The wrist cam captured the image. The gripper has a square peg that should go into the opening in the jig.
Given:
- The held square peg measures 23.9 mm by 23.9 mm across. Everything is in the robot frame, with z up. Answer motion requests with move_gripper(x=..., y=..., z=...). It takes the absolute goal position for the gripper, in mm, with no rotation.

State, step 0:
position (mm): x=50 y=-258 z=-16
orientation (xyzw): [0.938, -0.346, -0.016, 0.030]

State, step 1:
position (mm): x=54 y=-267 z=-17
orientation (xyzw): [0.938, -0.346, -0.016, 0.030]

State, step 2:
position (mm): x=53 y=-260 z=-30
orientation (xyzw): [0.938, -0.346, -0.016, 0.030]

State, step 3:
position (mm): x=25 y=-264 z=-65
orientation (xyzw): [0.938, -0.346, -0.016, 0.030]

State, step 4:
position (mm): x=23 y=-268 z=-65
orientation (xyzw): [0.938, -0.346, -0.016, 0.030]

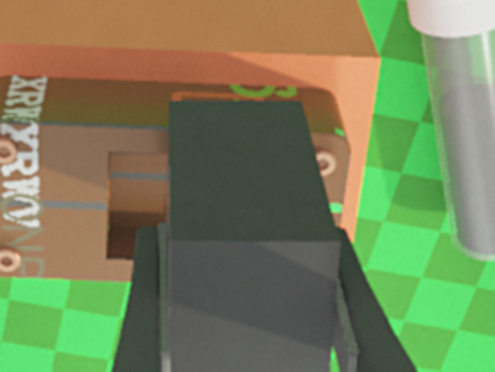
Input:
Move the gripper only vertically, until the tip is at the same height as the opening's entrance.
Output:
move_gripper(x=23, y=-268, z=-66)
